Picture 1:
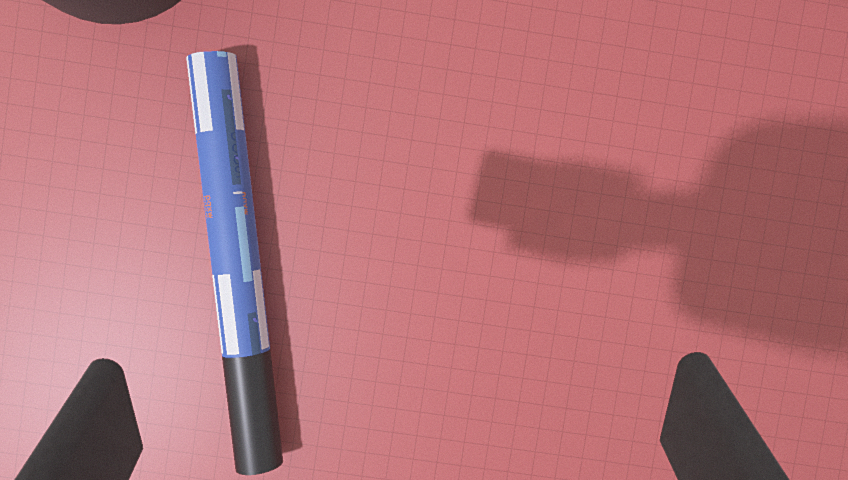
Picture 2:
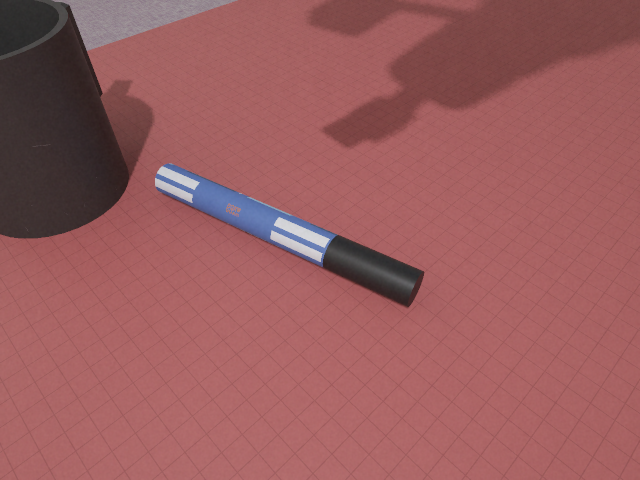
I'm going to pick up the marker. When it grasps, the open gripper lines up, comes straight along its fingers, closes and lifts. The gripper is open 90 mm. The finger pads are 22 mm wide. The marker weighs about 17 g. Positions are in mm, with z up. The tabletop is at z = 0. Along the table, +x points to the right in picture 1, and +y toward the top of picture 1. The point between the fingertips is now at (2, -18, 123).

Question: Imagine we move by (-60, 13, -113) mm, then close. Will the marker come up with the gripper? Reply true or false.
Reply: true

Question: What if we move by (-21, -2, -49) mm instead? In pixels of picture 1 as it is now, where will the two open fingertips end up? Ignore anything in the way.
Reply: (129, 353) and (501, 349)

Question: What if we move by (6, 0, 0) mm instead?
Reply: (169, 406) and (699, 399)

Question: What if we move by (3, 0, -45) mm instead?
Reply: (224, 348) and (602, 344)
